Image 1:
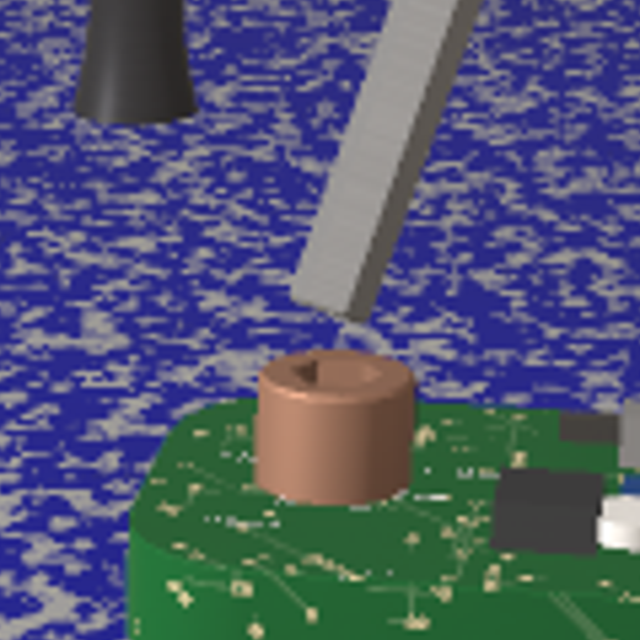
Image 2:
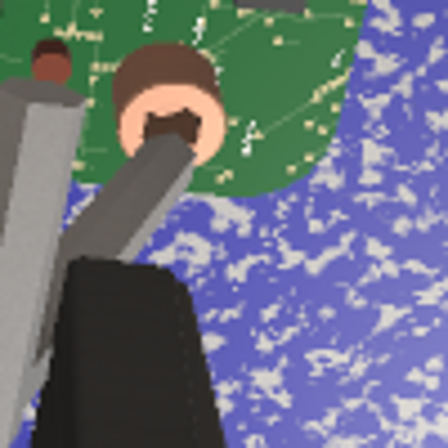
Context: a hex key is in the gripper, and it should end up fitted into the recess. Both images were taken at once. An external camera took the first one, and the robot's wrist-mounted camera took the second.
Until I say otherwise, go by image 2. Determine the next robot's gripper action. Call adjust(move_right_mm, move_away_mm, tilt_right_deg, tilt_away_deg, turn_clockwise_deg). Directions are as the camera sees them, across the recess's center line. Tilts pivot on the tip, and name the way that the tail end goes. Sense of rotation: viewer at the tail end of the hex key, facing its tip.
adjust(0.9, -1.0, 14, 21, -2)
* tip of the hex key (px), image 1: (326, 313)
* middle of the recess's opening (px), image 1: (336, 372)
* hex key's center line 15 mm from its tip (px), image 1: (384, 150)
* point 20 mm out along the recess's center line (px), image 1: (345, 151)
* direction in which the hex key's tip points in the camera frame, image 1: [-0.32, 0.94, 0.14]
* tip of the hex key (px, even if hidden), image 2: (169, 159)
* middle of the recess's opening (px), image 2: (171, 128)
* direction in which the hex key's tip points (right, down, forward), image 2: [0.37, -0.15, 0.92]
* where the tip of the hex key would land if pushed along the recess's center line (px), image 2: (165, 135)
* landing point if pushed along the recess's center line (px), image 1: (324, 369)
